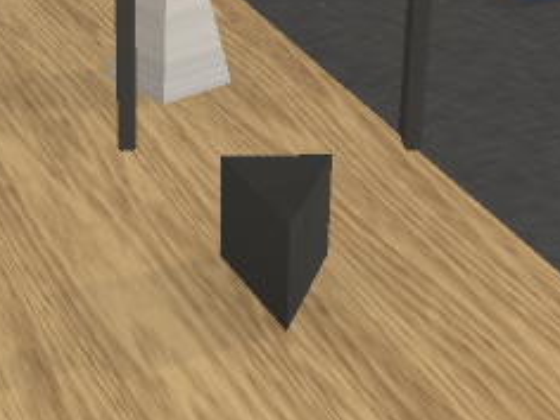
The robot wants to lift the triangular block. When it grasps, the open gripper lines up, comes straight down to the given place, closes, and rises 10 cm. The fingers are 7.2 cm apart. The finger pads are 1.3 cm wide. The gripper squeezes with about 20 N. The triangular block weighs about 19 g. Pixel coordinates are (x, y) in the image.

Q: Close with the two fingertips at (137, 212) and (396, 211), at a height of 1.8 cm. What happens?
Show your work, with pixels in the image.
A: Way in: clear.
The fingers overlap it by 1.4 cm from their tips.
Width at the pads: 2.8 cm
Once gripped, the pads press on it about 20° from head-on.
Weight: about 19 g
Center of mass: (279, 229), 0.7 cm horizontally from the middle of where it's gripped
The pads can hold that.
Answer: It's held firmly, and lifts cleanly.
